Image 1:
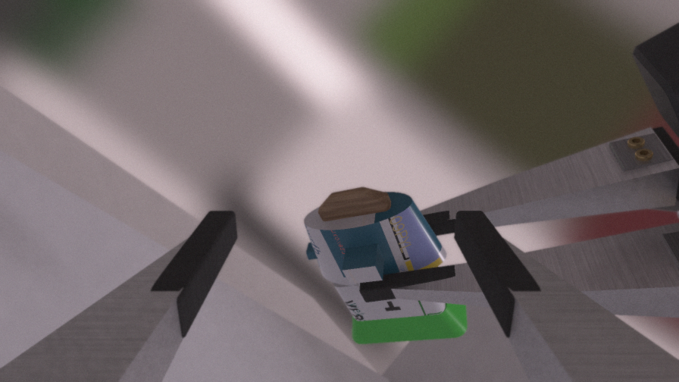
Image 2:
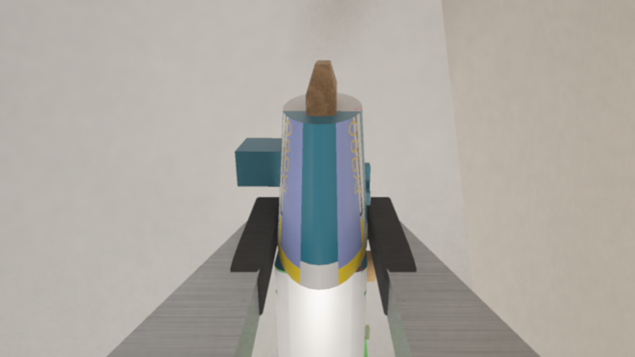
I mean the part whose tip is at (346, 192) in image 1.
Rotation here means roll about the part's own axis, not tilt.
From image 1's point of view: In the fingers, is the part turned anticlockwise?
No
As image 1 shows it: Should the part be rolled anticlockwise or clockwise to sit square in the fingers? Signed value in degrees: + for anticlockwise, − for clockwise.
1.9
